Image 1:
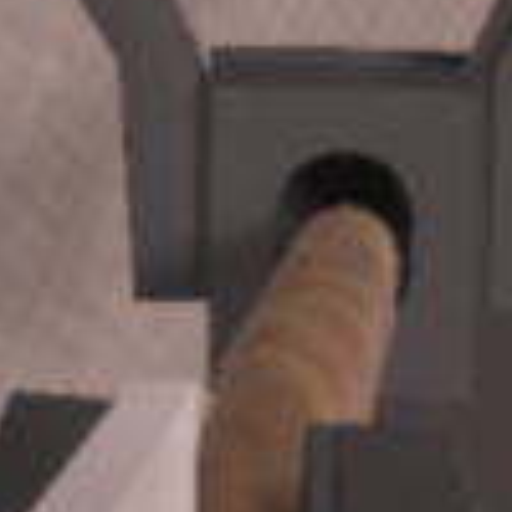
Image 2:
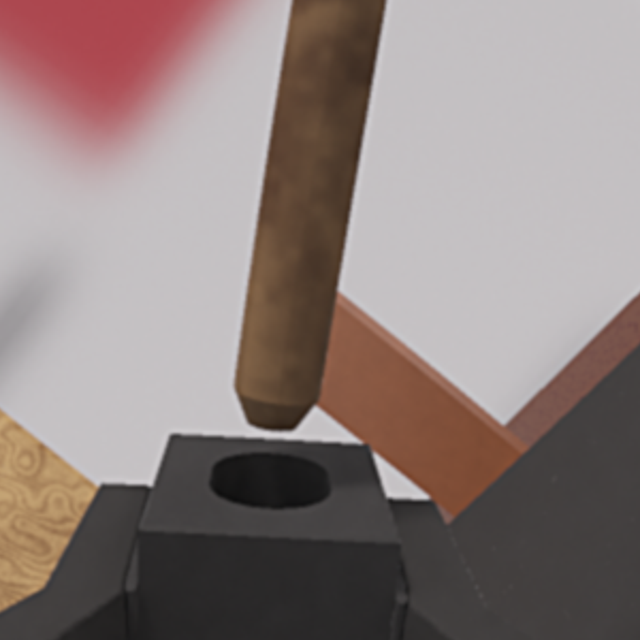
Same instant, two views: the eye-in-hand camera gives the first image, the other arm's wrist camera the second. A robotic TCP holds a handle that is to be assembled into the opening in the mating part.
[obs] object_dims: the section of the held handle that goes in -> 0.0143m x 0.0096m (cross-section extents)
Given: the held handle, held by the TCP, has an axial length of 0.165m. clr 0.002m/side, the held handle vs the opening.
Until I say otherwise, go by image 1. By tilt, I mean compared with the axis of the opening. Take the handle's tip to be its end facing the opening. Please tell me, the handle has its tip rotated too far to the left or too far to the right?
Too far to the right.
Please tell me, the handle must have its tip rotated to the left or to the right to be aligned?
To the left.
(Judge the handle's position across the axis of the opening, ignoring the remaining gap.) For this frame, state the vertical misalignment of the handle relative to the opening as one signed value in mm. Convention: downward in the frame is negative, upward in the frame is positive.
-2.4 mm
